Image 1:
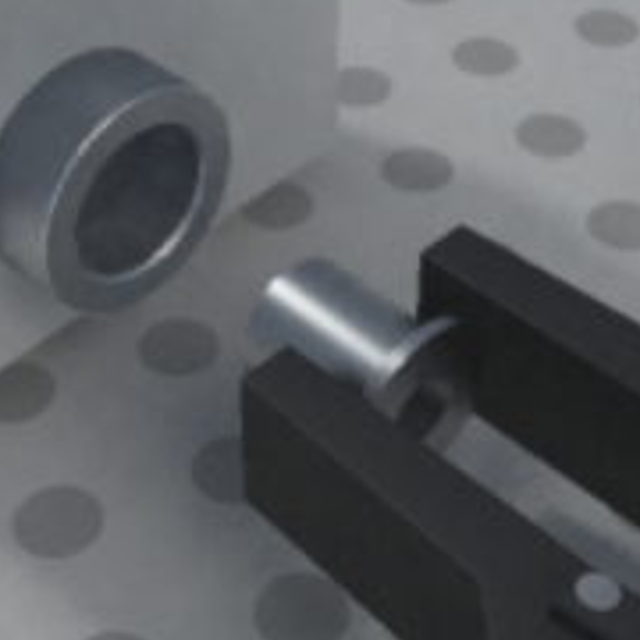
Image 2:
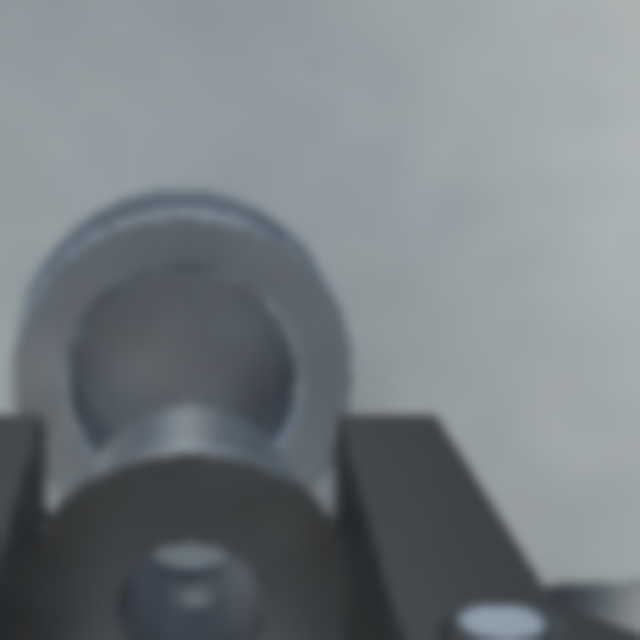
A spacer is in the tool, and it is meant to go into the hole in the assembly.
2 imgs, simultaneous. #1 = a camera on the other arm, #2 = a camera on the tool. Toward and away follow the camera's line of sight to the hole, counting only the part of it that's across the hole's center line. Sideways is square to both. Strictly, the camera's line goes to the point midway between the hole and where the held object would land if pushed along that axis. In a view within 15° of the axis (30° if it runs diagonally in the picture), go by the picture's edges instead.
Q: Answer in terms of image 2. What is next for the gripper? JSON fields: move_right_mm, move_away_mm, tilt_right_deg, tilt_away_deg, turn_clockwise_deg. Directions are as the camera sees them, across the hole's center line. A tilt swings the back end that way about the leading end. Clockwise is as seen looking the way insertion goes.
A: {"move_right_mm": 0.4, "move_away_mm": -3.3, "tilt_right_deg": 2, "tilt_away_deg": 0, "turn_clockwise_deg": 0}
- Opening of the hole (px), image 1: (142, 203)
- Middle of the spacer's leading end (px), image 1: (292, 319)
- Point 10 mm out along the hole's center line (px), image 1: (190, 234)
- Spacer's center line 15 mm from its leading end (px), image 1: (372, 377)
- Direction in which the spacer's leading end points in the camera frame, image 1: [-0.69, -0.44, 0.58]
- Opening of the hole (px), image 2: (182, 383)
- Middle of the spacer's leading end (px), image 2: (191, 509)
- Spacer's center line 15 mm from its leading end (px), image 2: (190, 571)
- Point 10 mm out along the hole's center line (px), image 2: (185, 410)
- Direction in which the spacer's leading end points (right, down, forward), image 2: [-0.01, -0.26, 0.97]
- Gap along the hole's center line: 30.0 mm
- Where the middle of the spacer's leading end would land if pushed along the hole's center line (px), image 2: (182, 413)
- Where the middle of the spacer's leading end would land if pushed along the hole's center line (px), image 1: (143, 220)
